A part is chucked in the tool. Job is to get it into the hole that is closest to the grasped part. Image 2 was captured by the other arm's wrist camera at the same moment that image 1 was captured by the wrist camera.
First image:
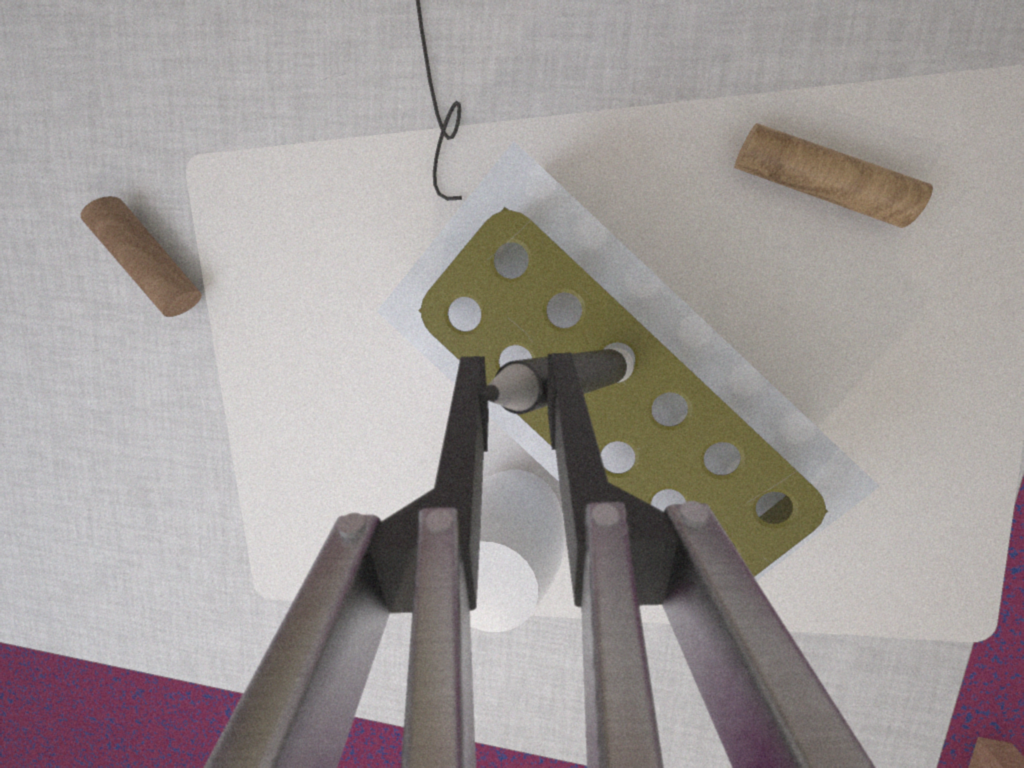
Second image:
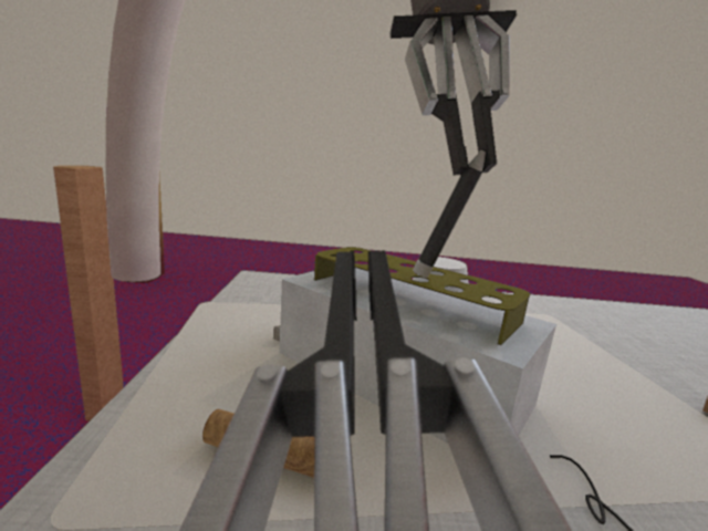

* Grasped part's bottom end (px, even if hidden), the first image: [617, 365]
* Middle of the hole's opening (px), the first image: [617, 360]
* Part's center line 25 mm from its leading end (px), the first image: [599, 368]
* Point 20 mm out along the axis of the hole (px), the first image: [618, 368]
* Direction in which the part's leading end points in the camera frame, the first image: [0.46, -0.09, 0.88]
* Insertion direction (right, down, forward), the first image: [0.17, -0.20, 0.96]
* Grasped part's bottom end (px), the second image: [420, 274]
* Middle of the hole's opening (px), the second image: [420, 278]
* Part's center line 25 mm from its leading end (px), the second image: [433, 249]
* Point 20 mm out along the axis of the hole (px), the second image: [423, 256]
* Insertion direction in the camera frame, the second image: [-0.09, 0.96, 0.28]
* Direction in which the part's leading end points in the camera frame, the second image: [-0.39, 0.86, 0.33]
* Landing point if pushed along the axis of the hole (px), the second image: [419, 277]
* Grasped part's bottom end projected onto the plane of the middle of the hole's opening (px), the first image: [617, 363]
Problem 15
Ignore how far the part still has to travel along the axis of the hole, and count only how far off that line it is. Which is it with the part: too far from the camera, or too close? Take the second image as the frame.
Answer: Too far from the camera, 1 mm.
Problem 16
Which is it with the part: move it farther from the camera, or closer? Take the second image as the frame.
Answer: Move it closer to the camera, 1 mm.
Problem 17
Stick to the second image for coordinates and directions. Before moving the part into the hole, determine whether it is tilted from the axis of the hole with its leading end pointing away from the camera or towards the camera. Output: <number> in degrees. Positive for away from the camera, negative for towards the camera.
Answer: 1
